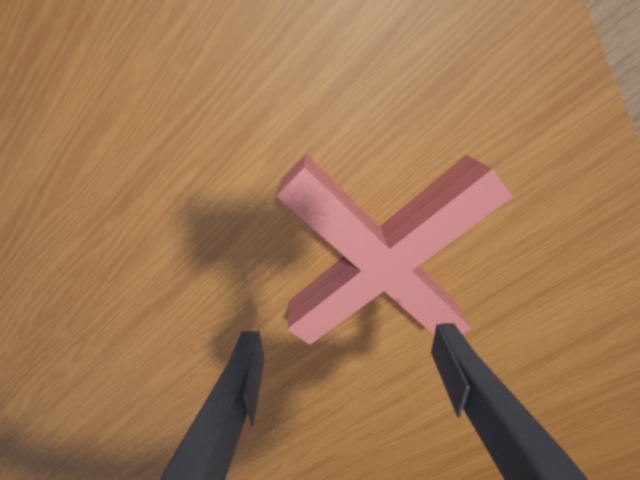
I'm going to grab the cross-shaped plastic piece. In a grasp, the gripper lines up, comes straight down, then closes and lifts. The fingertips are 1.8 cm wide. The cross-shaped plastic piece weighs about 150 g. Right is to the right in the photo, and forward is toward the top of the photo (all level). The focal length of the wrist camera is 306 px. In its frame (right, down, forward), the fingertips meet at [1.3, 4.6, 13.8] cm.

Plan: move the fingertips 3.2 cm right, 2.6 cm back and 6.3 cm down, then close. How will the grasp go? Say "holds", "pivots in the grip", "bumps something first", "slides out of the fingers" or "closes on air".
bumps something first

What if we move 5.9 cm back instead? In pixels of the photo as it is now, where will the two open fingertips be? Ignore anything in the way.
[272, 421] and [413, 416]

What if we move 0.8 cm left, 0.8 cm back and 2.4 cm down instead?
[256, 320] and [401, 314]
